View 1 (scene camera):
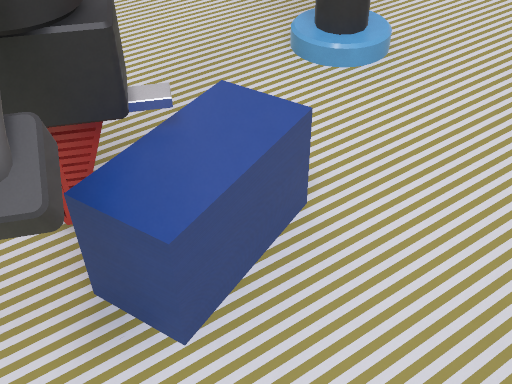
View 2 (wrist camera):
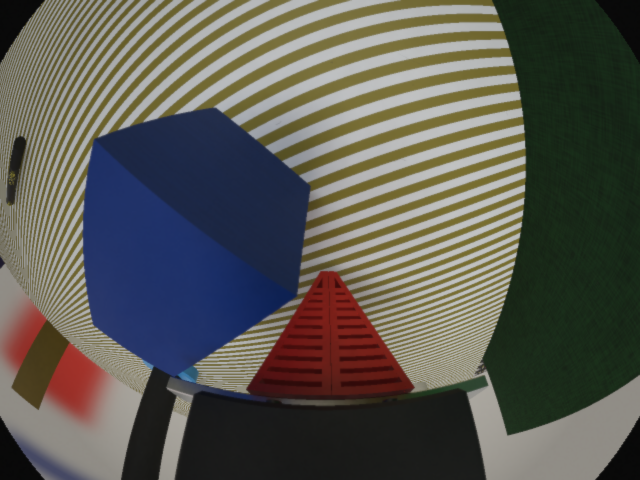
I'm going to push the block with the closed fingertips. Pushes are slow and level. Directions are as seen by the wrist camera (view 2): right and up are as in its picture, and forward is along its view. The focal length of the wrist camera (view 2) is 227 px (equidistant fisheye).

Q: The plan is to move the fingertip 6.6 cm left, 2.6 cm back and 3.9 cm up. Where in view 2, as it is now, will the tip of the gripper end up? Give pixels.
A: [195, 202]

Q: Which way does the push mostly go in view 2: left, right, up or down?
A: left

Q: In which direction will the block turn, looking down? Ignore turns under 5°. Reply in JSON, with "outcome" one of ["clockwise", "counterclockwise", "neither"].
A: {"outcome": "counterclockwise"}
